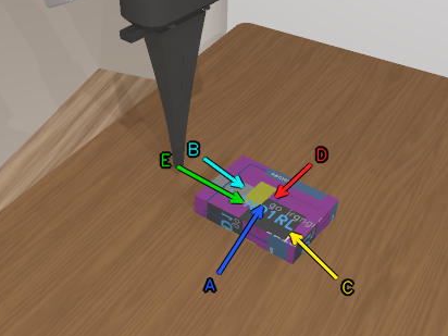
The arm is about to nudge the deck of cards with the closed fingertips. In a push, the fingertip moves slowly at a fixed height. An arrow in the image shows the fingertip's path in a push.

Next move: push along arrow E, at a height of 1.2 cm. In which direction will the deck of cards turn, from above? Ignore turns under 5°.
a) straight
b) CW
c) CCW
c
